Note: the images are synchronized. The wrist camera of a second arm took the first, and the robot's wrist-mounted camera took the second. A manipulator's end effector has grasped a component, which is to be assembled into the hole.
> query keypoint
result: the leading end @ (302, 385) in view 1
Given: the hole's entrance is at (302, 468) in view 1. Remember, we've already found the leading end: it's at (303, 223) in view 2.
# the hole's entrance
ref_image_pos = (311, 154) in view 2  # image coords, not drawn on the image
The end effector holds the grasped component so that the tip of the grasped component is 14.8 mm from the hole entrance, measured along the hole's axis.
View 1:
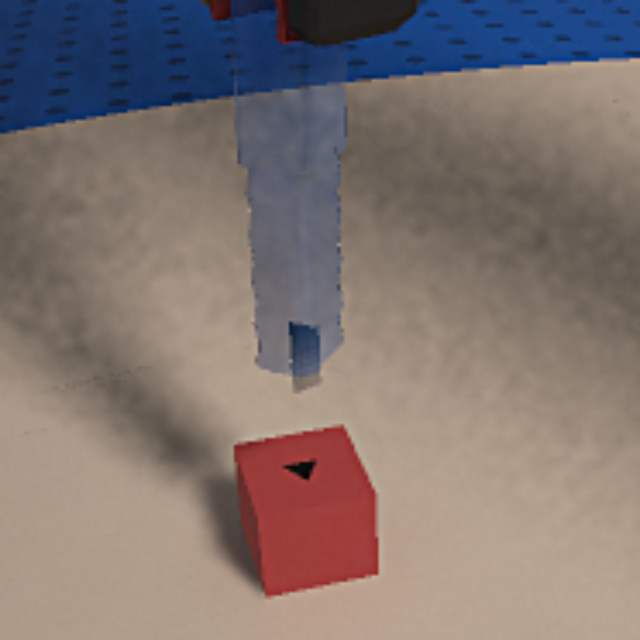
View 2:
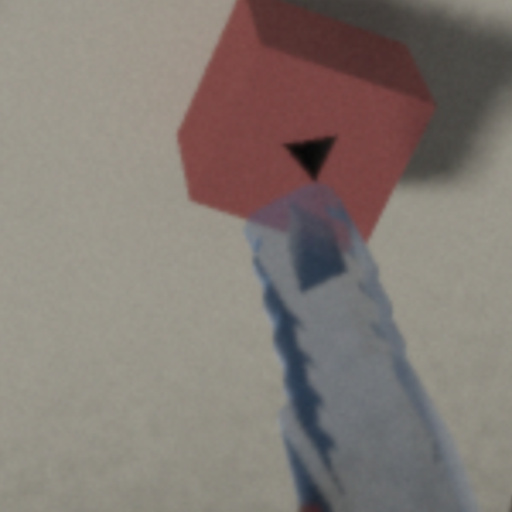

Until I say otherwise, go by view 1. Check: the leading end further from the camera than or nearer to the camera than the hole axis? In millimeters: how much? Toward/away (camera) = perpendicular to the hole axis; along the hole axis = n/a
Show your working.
View 1: leading end at (302, 385), hole at (302, 468)
View 2: leading end at (303, 223), hole at (311, 154)
Let g be the gap along the axis, d the offset away from view 1's camera, and s the offset to the right in view 1
s ≈ 0.6 mm
In view 1 it looks 10.0 mm out along the axis: 0.8 g + 0.6 d = 10.0
In view 2 it looks -2.3 mm across the axis (right is positive): 0.61 d - 0.79 s = -2.3
Solving: g = 14.7 mm, d = -3.0 mm
Answer: Nearer, 3.0 mm

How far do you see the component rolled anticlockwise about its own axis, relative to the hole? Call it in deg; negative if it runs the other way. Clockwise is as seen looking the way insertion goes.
-40
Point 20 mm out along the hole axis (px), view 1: (295, 335)
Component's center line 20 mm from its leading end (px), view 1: (295, 234)
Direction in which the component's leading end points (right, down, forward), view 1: [-0.05, 0.78, 0.62]
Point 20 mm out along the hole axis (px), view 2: (350, 267)
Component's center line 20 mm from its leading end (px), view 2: (344, 356)
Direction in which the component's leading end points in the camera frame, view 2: [-0.02, -0.47, 0.88]
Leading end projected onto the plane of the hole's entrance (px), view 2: (278, 142)
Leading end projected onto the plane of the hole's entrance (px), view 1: (307, 483)
